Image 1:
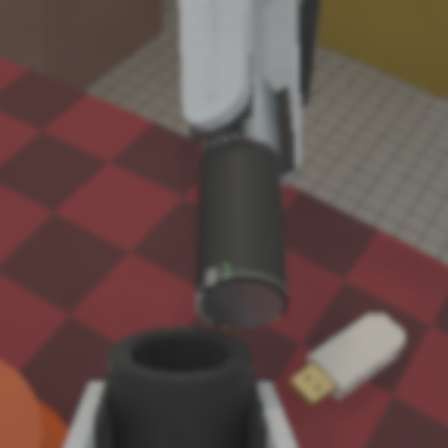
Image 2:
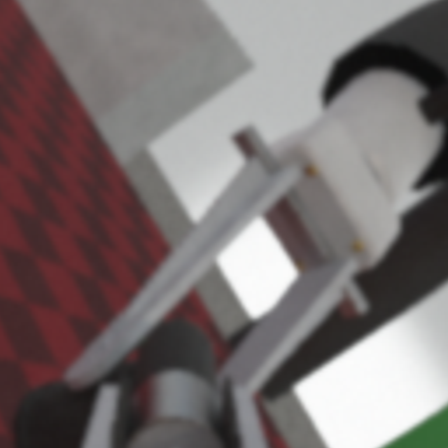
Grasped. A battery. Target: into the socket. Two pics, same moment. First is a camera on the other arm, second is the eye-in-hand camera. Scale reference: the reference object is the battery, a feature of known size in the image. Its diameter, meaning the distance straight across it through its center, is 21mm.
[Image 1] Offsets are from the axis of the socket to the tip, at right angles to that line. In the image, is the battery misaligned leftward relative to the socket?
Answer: No
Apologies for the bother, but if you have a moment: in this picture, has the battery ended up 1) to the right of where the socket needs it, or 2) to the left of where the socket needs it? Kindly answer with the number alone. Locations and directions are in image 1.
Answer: 1
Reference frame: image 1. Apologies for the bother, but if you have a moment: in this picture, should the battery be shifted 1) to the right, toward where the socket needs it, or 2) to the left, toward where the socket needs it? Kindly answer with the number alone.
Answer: 2
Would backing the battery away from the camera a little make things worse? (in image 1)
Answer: No
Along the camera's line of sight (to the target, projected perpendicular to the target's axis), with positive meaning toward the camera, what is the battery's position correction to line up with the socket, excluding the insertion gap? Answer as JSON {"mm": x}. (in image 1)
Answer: {"mm": -3}
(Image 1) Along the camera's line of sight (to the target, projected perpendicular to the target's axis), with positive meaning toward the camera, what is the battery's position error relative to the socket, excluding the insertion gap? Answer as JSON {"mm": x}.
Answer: {"mm": 3}
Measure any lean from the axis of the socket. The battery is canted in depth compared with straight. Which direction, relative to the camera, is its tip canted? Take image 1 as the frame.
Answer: Toward the camera
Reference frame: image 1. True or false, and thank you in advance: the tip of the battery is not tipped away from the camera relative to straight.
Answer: True
